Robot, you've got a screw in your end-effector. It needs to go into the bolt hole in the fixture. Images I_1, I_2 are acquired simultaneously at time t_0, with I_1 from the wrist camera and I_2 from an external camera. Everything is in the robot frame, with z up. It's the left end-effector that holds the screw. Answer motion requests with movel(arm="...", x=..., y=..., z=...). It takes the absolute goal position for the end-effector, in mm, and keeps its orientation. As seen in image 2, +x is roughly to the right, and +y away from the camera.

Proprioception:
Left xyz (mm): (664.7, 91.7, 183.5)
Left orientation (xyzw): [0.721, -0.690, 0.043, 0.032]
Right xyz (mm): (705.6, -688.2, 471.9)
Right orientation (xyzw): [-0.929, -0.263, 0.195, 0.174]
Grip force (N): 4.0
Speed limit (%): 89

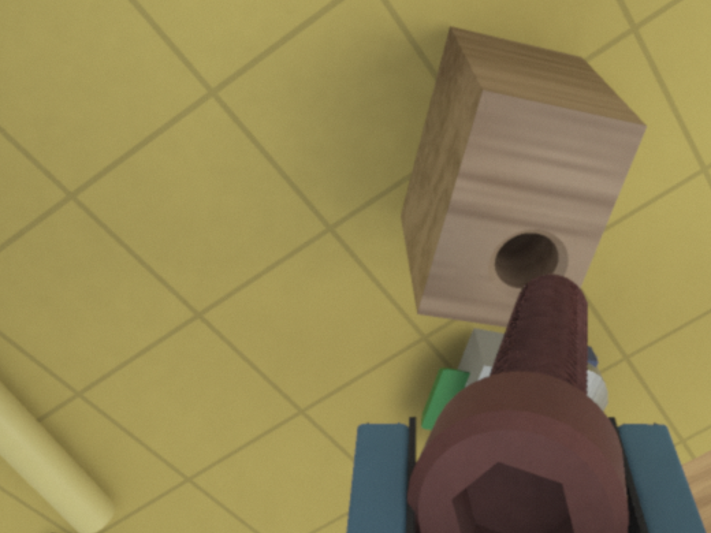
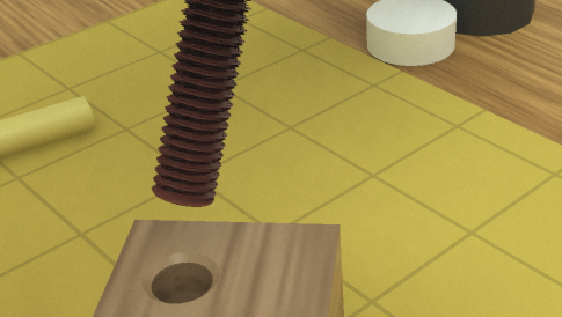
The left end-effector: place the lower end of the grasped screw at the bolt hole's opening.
movel(arm="left", x=660.0, y=90.6, z=157.7)
